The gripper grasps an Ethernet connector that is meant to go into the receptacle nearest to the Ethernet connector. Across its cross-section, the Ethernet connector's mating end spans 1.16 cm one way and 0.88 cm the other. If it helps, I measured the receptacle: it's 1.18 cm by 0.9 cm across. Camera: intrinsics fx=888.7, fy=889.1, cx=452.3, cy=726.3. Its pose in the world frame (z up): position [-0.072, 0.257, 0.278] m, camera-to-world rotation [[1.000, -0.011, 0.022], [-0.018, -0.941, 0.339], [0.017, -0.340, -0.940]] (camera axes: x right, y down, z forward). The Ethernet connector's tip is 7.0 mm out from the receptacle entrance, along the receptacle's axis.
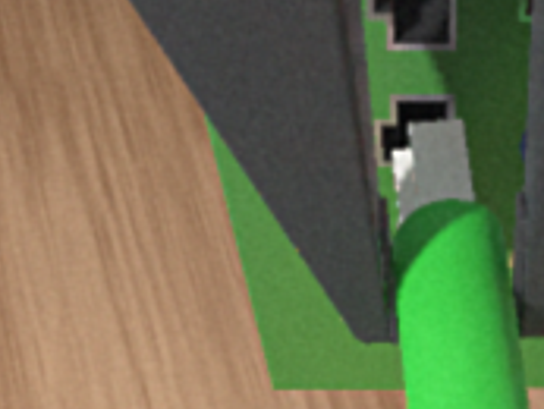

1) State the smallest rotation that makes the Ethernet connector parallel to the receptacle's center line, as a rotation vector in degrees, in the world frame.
[0, 0, -5]

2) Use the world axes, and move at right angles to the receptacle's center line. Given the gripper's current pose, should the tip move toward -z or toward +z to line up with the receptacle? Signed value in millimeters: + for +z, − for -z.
-2

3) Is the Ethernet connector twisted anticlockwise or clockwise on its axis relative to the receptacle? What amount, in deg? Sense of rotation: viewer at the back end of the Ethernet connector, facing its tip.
anticlockwise, 2°

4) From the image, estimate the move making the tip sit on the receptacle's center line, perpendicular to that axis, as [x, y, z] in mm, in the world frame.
[-1.9, 0.0, -2.5]

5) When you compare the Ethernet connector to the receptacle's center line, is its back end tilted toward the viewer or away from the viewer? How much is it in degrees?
0°

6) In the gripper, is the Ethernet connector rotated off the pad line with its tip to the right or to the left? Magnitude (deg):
left, 5°

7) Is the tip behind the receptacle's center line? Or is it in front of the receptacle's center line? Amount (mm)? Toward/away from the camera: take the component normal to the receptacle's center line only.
in front, 2 mm

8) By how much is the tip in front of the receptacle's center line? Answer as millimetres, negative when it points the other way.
+2

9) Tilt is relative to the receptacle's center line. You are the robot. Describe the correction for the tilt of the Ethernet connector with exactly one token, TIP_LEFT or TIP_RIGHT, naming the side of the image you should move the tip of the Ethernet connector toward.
TIP_RIGHT

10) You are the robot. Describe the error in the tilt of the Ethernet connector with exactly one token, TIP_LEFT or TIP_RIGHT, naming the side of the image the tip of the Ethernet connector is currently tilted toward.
TIP_LEFT

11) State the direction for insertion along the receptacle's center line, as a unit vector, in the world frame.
[0.00, 1.00, 0.00]

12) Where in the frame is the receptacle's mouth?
[422, 143]

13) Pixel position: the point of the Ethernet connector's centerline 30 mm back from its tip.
[460, 348]

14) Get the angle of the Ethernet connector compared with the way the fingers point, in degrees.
91°

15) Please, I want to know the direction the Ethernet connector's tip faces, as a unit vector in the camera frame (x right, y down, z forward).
[-0.10, -0.94, 0.33]

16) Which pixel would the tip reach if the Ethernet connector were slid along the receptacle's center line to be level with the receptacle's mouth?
[436, 125]

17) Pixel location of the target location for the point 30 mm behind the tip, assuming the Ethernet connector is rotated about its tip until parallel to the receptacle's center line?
[440, 348]

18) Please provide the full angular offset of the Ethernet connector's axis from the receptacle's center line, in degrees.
5°
